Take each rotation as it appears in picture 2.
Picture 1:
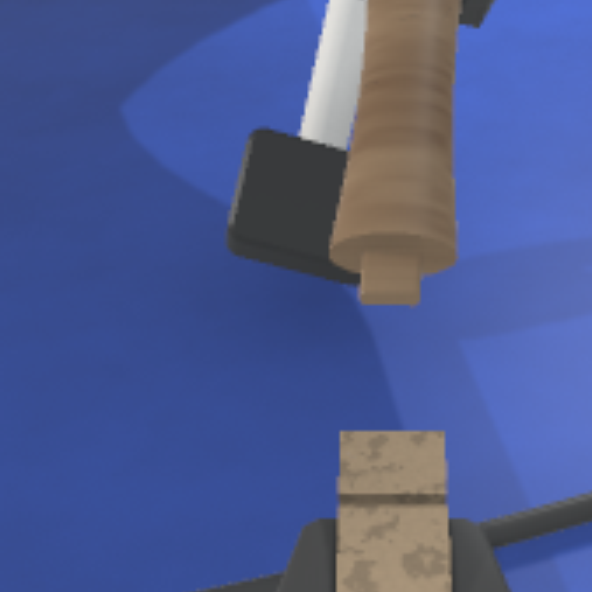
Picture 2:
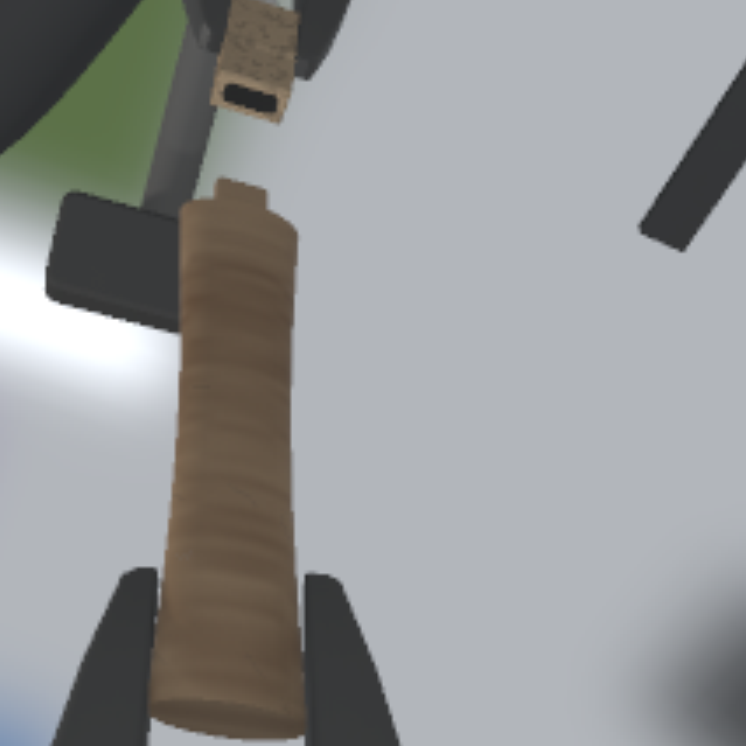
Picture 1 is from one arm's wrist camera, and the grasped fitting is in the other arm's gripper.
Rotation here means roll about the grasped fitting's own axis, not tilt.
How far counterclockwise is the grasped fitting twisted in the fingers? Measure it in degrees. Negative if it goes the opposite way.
-16
